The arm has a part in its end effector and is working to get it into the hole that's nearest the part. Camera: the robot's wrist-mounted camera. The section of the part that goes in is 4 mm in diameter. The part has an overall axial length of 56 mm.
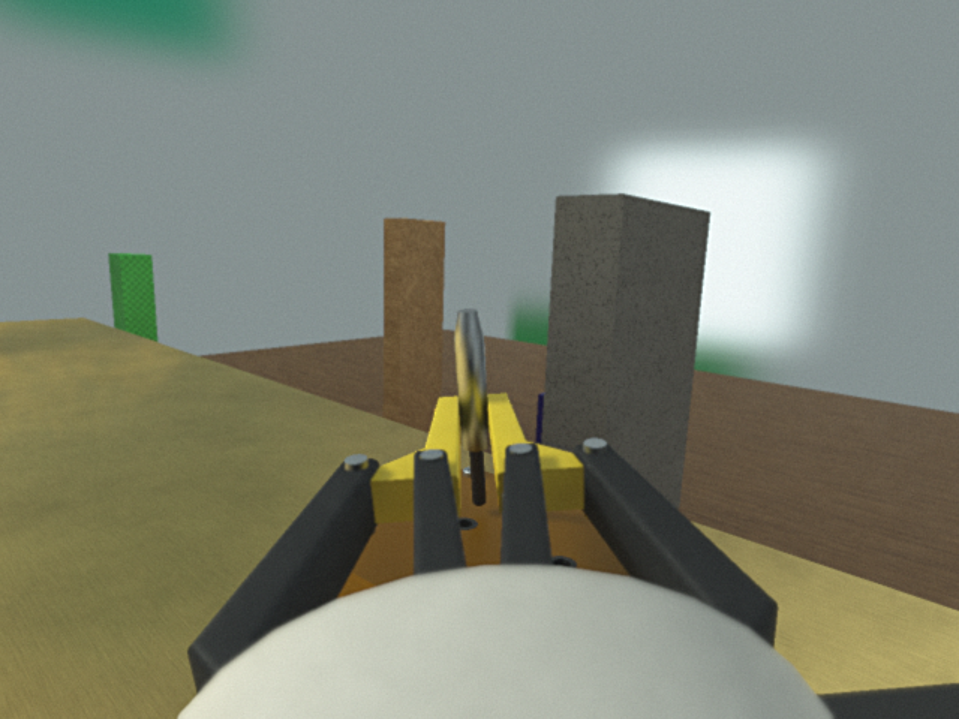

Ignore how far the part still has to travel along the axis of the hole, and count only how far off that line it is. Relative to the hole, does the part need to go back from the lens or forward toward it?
Forward toward the lens, 7.6 mm.
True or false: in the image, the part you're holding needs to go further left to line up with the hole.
True
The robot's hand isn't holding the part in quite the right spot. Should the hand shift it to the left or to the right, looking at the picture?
It should shift it to the left.
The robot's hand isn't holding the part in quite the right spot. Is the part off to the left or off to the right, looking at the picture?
It's off to the right.
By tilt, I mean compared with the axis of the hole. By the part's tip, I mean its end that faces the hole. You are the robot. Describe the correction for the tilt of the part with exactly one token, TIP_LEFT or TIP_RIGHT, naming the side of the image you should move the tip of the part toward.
TIP_LEFT
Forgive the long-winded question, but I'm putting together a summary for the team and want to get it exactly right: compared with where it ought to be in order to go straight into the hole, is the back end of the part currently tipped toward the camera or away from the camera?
Toward
